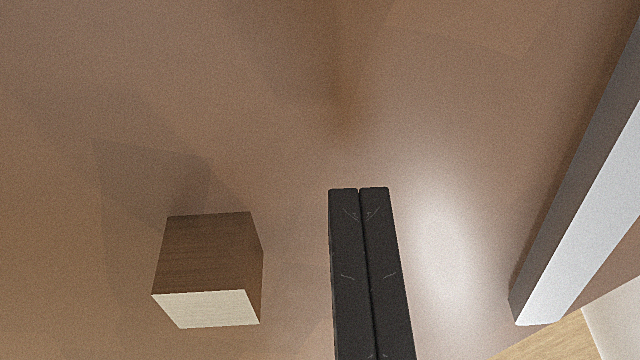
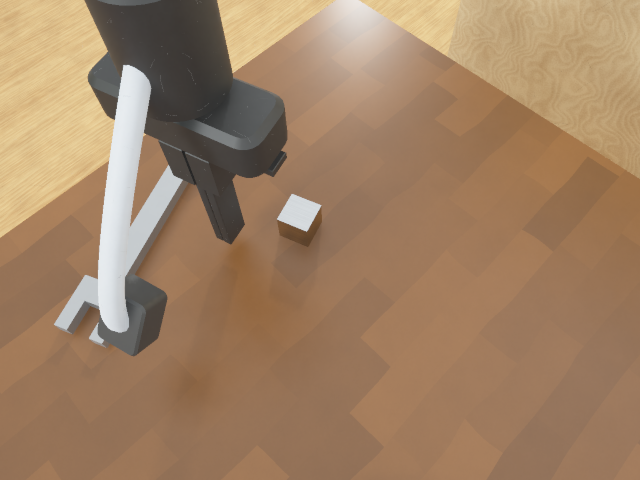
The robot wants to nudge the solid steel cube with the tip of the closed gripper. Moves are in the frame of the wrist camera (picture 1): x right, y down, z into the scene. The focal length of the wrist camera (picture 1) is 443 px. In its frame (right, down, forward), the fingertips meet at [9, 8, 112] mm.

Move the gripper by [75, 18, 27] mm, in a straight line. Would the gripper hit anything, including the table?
No
